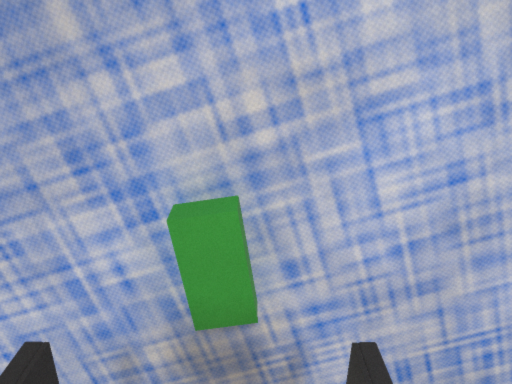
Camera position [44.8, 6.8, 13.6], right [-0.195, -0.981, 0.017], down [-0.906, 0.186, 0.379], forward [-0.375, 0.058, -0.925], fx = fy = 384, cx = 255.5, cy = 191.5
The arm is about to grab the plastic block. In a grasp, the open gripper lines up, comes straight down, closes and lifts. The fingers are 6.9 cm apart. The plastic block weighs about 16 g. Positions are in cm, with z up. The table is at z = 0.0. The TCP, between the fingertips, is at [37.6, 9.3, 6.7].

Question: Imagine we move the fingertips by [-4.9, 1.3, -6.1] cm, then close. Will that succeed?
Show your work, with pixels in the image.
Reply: Open fingertips: [136, 346] and [295, 347]
Their height above the table: 0.6 cm
Way in: clear.
Between the pads: nothing. They close 0.5 cm to the side of it.
Answer: No.

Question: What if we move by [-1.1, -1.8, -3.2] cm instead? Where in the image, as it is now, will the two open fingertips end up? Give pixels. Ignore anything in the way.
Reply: [170, 311] and [383, 311]

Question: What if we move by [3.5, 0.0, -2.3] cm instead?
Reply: [46, 203] and [312, 206]

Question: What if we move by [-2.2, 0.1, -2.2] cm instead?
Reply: [116, 369] and [335, 369]

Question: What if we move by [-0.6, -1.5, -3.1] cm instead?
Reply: [156, 301] and [373, 301]

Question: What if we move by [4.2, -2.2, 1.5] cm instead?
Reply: [43, 233] and [477, 236]
